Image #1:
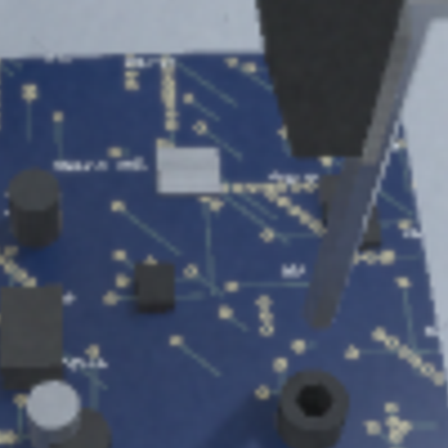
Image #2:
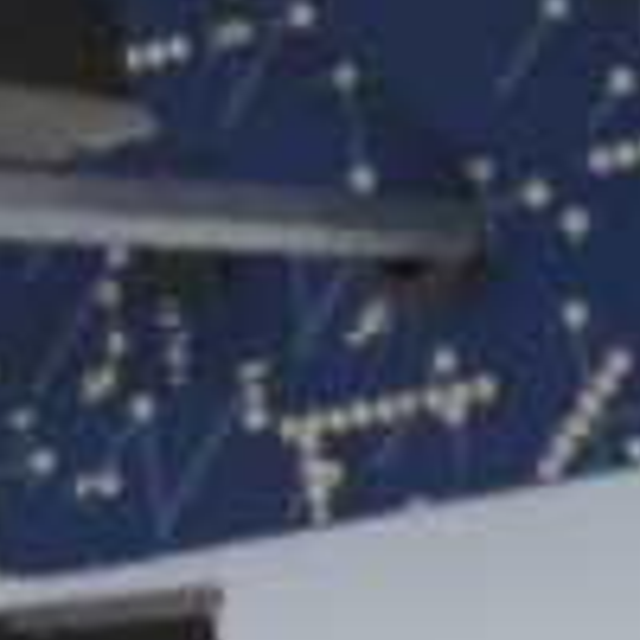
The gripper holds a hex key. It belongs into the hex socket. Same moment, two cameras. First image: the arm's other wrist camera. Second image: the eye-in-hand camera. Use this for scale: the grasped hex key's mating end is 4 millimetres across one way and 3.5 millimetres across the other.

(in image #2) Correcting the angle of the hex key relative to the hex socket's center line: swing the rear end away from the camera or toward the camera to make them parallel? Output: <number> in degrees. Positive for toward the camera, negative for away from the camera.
6
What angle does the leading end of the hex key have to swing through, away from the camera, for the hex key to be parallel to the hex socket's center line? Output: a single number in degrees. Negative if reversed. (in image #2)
6
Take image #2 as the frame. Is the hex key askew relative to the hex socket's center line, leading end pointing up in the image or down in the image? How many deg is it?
up, 3 degrees
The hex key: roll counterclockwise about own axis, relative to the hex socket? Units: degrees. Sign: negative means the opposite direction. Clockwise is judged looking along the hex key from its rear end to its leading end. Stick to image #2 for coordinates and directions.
-1
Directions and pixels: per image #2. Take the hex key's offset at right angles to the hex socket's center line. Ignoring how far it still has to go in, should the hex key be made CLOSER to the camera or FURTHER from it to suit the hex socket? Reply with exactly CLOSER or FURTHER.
FURTHER
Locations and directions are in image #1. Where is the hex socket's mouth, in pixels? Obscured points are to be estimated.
[314, 399]
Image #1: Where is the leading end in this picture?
[318, 315]
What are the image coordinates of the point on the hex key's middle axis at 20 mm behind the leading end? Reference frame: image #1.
[344, 231]
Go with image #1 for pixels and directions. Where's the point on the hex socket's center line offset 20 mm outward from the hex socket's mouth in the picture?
[335, 307]
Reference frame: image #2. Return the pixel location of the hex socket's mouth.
[404, 250]
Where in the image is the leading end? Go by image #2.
[458, 228]
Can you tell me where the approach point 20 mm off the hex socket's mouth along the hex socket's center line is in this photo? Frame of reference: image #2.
[279, 232]
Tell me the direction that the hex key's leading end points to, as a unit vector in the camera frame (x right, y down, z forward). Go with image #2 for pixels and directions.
[0.48, -0.01, 0.87]
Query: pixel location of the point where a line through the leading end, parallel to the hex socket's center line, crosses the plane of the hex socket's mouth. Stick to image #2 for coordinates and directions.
[498, 234]
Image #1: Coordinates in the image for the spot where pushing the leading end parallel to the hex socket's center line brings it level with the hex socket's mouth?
[311, 347]
